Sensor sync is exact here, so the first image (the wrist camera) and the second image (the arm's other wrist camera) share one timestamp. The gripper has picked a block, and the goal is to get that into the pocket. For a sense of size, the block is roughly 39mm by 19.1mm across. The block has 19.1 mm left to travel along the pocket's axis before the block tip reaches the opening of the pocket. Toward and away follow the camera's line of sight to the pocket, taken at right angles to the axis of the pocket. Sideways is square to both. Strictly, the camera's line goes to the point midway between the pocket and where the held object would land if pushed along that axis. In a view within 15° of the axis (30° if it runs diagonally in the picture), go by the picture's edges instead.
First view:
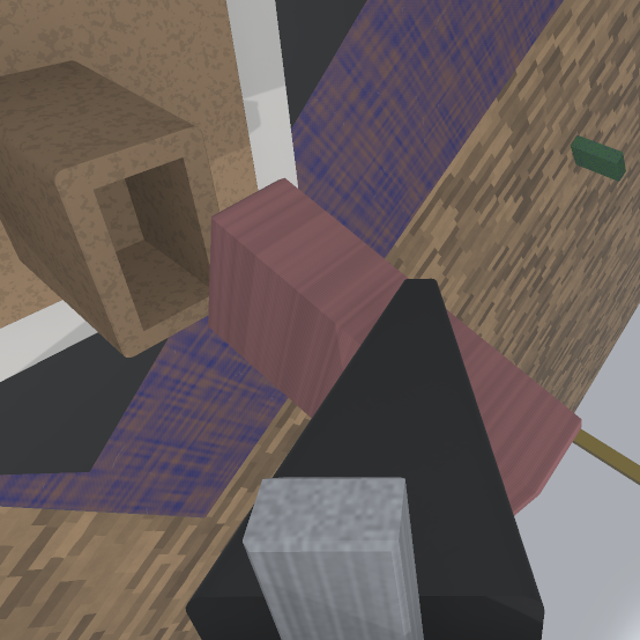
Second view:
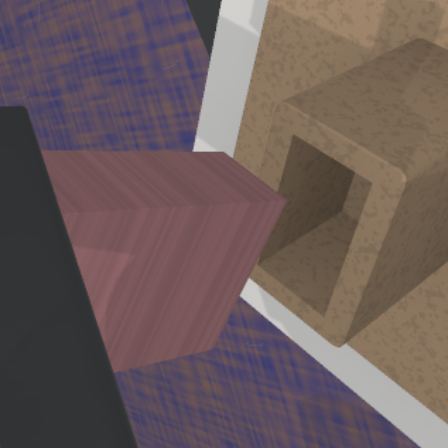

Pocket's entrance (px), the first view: x=162, y=247
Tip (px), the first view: x=241, y=253
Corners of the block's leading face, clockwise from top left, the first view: x=211, y=216, x=278, y=179, x=263, y=282, x=208, y=319
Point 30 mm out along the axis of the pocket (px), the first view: x=240, y=304
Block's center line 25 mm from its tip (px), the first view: x=322, y=322
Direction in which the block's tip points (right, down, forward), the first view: [-0.77, -0.61, 0.16]
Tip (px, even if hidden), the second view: x=221, y=249
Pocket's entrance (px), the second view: x=309, y=228
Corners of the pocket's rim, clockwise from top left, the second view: x=293, y=134, x=372, y=183, x=324, y=317, x=257, y=264
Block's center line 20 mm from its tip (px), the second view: x=157, y=257
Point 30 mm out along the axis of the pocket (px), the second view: x=218, y=285
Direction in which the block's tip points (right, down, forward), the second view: [0.77, 0.05, 0.63]
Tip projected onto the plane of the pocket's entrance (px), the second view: x=275, y=217
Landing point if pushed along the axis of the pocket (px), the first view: x=193, y=221
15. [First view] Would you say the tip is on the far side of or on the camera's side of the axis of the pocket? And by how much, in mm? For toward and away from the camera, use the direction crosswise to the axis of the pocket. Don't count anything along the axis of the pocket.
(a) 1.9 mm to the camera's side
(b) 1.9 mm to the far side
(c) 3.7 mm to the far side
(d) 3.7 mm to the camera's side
b
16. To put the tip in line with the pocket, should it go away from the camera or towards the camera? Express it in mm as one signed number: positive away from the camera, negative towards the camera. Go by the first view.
-1.9
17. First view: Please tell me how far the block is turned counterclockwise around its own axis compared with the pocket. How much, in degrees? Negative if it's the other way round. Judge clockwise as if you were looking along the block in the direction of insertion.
1
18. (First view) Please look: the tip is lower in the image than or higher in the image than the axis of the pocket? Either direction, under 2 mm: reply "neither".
Higher
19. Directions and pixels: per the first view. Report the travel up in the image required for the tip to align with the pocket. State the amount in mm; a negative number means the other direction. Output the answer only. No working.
-9.1
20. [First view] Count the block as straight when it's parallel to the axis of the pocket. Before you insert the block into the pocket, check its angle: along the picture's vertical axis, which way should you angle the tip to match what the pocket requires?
Down
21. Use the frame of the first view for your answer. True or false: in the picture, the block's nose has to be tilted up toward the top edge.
False
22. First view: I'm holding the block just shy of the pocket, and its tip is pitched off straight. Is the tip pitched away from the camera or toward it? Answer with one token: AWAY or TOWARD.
TOWARD
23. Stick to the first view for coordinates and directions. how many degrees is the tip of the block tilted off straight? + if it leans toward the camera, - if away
+20°
